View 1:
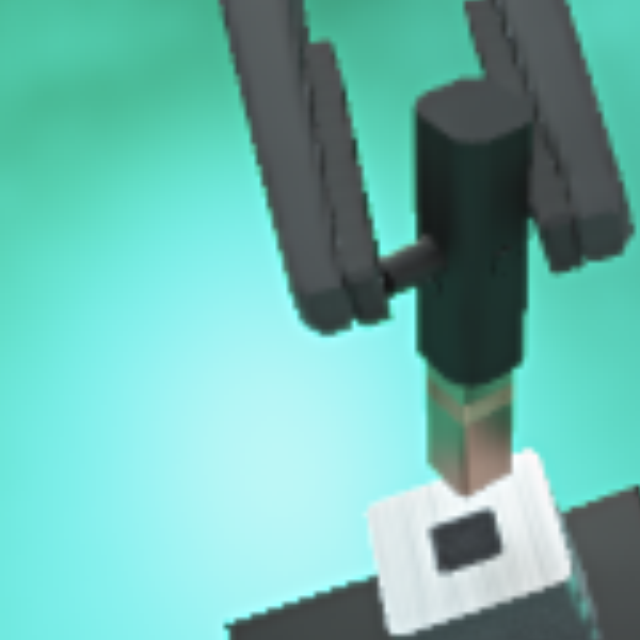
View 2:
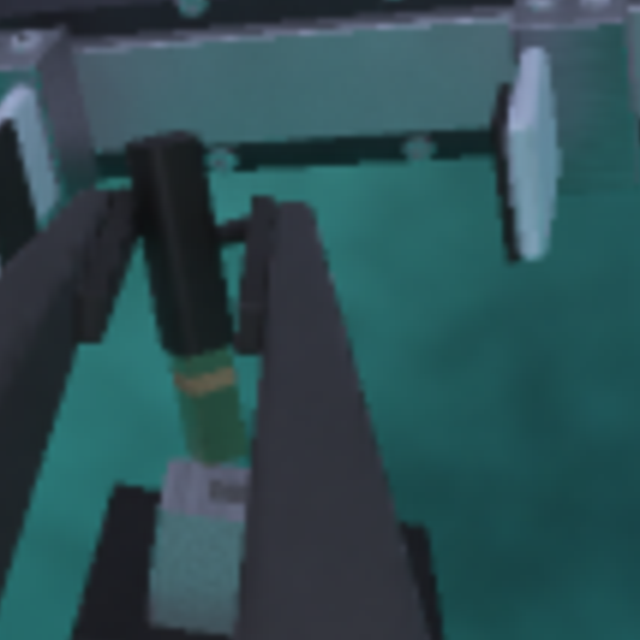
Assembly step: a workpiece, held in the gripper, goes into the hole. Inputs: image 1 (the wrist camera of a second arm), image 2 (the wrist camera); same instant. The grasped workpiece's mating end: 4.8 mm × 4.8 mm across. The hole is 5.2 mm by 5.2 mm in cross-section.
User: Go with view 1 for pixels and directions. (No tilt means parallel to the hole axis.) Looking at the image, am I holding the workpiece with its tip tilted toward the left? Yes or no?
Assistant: Yes
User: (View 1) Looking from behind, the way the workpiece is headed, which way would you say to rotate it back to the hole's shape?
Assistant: Clockwise.
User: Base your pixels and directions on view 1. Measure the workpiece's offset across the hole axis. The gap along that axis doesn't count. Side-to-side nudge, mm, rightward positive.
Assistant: -2.3 mm
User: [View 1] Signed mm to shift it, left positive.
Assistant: 2.3 mm
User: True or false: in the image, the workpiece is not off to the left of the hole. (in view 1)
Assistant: True
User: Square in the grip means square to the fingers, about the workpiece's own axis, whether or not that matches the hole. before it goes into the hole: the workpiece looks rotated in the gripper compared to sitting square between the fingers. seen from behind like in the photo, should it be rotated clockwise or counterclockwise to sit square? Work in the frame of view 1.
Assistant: clockwise
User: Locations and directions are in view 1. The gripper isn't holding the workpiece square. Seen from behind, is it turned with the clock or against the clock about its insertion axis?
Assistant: It's turned against the clock.
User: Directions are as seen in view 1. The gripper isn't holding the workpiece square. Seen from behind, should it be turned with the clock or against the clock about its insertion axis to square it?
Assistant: It should be turned with the clock.
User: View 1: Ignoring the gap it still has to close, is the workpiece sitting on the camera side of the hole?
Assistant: No
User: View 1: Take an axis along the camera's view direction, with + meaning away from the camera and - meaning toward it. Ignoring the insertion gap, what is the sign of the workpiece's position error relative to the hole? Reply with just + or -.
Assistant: +
